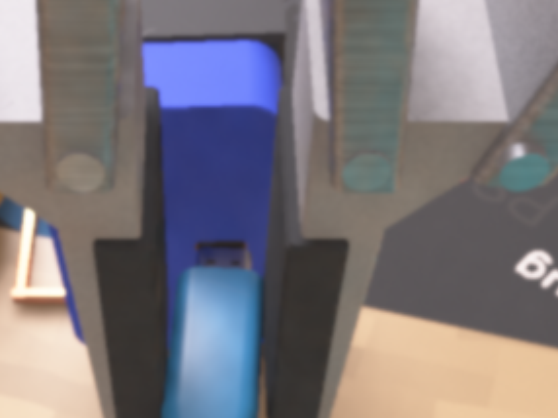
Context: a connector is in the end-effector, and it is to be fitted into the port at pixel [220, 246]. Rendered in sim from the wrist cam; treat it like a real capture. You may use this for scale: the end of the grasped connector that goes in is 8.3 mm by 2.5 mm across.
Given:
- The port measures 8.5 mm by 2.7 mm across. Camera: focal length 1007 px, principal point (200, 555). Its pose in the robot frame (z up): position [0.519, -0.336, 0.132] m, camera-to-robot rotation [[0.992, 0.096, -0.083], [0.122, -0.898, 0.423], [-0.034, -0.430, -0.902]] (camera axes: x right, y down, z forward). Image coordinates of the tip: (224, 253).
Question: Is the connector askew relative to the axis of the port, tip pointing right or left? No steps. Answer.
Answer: right
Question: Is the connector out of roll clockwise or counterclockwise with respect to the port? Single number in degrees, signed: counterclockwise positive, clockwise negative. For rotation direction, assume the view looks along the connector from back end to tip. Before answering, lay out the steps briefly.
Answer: Across its tip, its midline runs from (197, 252) to (251, 255)
Matched to the port, that would run from (197, 252) to (251, 254)
So it's rolled about 2° clockwise
Answer: -2
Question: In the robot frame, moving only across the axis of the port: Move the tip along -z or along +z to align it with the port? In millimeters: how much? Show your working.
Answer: Move right ≈ -0.5 mm, along [0.99, 0.12, -0.01]
Move to the far side ≈ 7.9 mm, along [-0.01, 0.00, -1.00]
z: -0.5 × -0.01 + 7.9 × -1.0 = -7.9 mm
Answer: 7.9 mm -z
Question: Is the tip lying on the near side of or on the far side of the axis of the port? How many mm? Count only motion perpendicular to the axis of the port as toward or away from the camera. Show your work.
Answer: Tip at (224, 253), port at (220, 246)
Gap along the axis ≈ 8.6 mm
Pushed straight in, it lands at (223, 210)
Its miss has a component of 36.2 px to the near side
Scale that way ≈ 4.58 px/mm
Offset = 36.2 / 4.58 = 7.9 mm
Answer: 7.9 mm to the near side
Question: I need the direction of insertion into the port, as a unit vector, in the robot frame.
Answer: [-0.12, 0.99, 0.00]
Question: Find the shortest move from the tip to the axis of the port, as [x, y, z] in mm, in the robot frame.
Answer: [-0.6, -0.1, -7.9]
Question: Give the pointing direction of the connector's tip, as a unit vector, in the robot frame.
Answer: [-0.05, 0.99, -0.11]
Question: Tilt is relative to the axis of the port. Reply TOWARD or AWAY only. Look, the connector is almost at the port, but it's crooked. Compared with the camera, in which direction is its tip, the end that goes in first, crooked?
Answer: AWAY
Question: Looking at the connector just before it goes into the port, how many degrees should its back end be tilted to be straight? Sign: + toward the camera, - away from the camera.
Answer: -6°
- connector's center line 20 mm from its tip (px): (215, 352)
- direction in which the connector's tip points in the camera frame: [0.07, -0.85, 0.53]
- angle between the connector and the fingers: 85°
